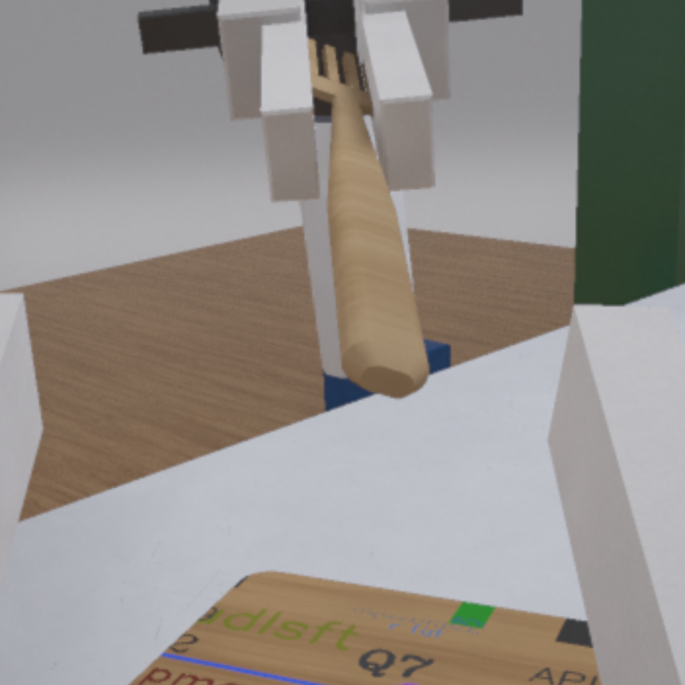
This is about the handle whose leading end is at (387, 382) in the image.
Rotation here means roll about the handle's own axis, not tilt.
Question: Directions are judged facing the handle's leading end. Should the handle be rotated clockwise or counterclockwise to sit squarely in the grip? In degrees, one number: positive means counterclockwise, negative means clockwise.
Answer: 25
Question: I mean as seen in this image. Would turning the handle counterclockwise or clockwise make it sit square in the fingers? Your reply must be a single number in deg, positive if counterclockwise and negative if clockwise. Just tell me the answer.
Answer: 25
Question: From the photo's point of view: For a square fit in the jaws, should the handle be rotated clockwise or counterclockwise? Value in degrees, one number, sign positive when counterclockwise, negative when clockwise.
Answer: 25
